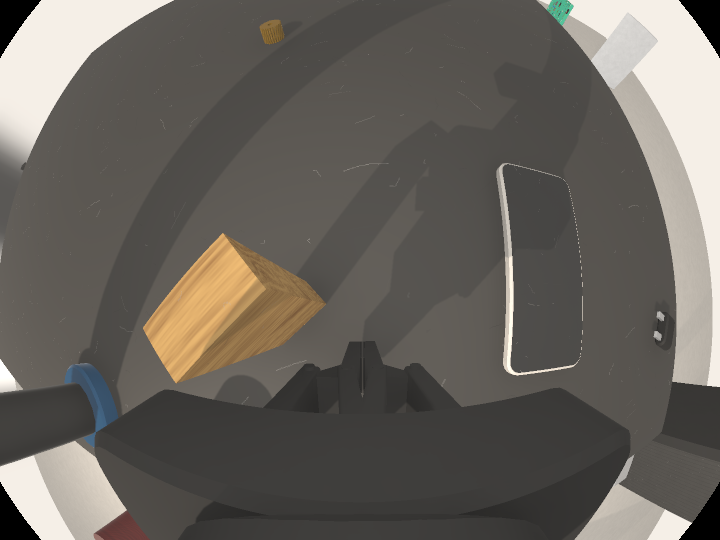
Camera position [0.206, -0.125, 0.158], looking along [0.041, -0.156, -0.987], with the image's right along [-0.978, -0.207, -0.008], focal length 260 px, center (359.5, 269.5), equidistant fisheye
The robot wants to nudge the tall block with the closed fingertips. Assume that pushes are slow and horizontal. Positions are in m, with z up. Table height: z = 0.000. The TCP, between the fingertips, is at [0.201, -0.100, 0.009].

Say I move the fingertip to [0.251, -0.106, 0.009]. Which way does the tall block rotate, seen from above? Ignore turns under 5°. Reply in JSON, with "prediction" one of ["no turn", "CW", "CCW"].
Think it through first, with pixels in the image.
The push goes from [362, 357] to [281, 327].
In the image, it goes mostly left.
The center of mass is at [264, 313]. Projected to the push's height, it's at [290, 313].
The push's line passes below the center of mass.
Pushing left, below the center of mass, turns it clockwise.
Answer: {"prediction": "CW"}

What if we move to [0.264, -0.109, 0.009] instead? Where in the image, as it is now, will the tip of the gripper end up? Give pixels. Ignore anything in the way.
[262, 317]

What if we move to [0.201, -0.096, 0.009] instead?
[361, 362]

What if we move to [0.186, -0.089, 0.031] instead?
[387, 390]
